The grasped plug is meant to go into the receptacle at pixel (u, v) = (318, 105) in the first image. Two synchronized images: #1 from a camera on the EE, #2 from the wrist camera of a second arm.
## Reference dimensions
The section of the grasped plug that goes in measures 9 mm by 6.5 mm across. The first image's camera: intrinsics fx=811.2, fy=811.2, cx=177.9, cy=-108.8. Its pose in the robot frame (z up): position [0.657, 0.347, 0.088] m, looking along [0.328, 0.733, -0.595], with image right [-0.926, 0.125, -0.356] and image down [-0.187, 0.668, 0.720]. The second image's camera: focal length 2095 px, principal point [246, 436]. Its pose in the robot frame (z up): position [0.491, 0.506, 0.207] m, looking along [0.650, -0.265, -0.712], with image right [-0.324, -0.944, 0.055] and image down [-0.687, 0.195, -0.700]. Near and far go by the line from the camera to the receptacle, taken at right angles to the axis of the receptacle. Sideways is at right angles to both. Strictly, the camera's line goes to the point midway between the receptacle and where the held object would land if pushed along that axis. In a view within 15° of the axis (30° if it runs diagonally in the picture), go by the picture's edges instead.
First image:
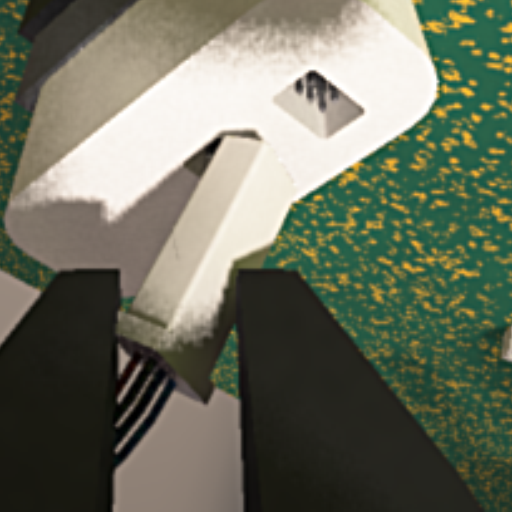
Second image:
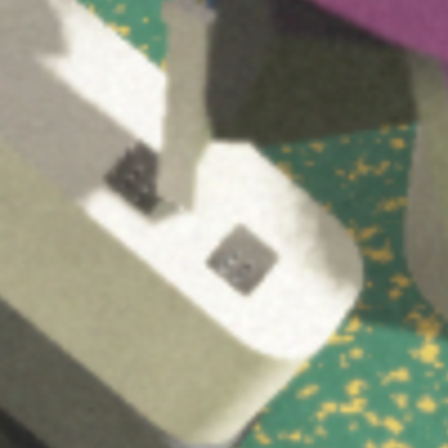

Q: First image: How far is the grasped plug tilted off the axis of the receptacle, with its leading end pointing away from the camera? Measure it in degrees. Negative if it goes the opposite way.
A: -13
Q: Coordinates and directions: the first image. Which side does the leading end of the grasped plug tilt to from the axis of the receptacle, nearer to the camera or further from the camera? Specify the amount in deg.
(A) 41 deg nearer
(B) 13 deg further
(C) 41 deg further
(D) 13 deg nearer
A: D
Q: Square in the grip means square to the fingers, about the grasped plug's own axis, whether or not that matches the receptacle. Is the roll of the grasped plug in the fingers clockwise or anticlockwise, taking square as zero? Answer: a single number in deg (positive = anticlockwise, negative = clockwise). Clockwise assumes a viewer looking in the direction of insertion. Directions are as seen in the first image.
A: 33
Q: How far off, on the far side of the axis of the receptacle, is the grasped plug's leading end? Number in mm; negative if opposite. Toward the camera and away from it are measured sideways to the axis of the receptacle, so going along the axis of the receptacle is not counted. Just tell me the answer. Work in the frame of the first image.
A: 5.1
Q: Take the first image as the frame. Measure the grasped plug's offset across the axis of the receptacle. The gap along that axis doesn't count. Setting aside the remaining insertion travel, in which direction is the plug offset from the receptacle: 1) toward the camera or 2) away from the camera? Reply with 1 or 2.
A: 2
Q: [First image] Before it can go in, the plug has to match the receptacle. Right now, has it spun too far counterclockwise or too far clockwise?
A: clockwise
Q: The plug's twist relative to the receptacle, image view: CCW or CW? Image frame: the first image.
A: CW
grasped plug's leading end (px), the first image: [262, 161]
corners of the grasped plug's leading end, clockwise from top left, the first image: [223, 133], [268, 140], [300, 189], [256, 180]
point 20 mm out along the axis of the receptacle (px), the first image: [338, 255]
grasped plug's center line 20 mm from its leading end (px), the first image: [179, 321]
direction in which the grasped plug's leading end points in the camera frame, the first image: [0.49, -0.63, 0.60]
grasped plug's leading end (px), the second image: [200, 194]
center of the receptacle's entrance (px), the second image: [242, 259]
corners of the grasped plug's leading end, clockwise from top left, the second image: [154, 195], [207, 172], [246, 193], [193, 217]
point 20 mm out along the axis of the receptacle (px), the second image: [323, 165]
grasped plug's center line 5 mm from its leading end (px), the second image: [204, 157]
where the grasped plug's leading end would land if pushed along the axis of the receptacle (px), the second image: [188, 209]
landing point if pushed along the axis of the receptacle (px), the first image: [261, 140]
